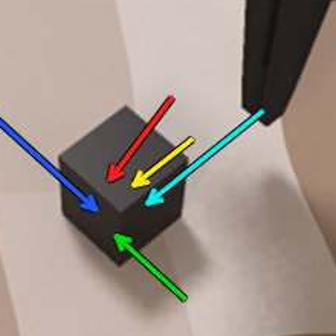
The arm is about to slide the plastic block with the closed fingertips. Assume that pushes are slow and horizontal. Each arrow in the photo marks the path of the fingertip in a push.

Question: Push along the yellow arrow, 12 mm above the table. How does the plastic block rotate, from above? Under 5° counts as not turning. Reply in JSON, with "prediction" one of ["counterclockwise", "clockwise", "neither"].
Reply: {"prediction": "neither"}

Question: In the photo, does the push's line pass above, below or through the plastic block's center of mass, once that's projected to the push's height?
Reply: Through it

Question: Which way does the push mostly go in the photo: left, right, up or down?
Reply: left
